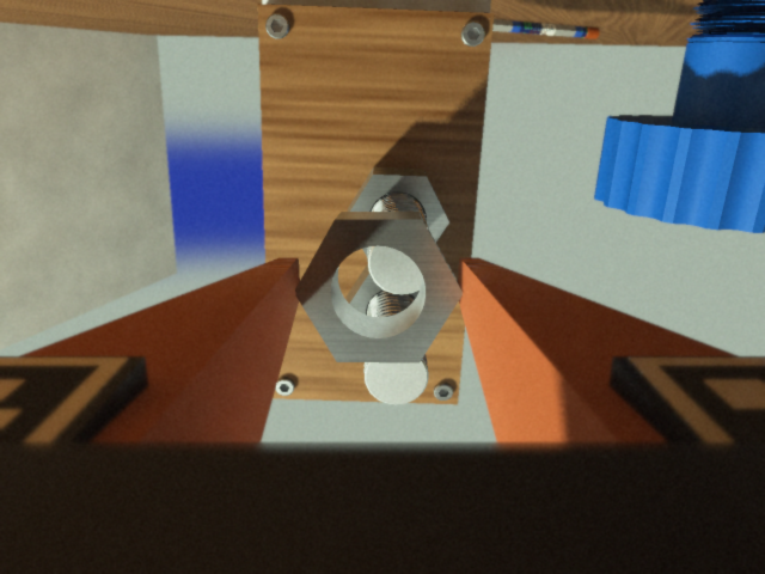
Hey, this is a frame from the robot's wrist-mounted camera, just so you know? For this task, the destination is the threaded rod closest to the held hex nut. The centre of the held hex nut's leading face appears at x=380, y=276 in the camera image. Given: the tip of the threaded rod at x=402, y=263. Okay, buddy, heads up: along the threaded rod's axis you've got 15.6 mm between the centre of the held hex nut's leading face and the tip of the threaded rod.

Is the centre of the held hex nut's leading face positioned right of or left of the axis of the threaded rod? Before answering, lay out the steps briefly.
Leading end at x=380, y=276, threaded rod at x=402, y=263
Gap along the axis ≈ 15.6 mm
Pushed straight on, it lands at x=379, y=253
Its miss has a component of 21.9 px left
Scale that way ≈ 4.51 px/mm
Offset = 21.9 / 4.51 = 4.9 mm
Answer: left

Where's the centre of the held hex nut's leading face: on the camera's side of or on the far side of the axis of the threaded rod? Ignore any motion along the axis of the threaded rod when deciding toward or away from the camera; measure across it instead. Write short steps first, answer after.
Leading end at x=380, y=276, threaded rod at x=402, y=263
Gap along the axis ≈ 15.6 mm
Pushed straight on, it lands at x=379, y=253
Its miss has a component of 11.0 px towards the camera
Scale that way ≈ 4.3 px/mm
Offset = 11.0 / 4.3 = 2.6 mm
Answer: camera's side

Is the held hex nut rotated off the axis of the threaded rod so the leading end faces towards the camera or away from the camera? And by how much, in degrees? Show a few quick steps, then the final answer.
Leading end at x=380, y=276
10 mm back along its center line: x=378, y=288
If it were straight, that would be at x=380, y=295
The difference has a component of 6.7 px towards the camera
At about 5.19 px/mm, that's 6.7 / 5.19 = 1.3 mm
Its tail end leans asin(1.3 / 10) = 7° that way, so its leading end points away from the camera
Answer: away, 7 degrees

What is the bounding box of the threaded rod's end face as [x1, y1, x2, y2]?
[370, 231, 435, 293]

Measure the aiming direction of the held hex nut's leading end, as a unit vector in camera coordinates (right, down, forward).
[0.03, -0.22, 0.98]

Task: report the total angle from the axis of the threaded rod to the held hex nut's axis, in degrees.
7 degrees
